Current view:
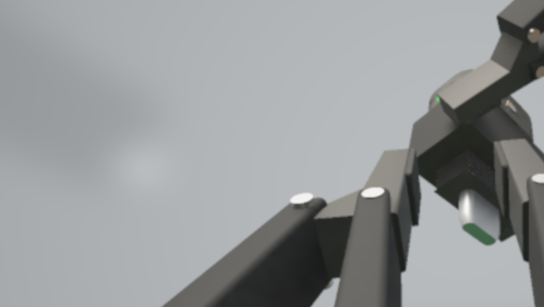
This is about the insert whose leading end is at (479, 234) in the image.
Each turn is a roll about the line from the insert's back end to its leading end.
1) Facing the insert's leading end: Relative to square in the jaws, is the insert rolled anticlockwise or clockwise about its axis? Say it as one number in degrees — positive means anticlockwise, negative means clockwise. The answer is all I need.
27
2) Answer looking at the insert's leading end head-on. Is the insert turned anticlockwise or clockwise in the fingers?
anticlockwise
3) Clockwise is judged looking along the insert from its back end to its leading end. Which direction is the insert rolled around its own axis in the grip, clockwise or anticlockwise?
clockwise
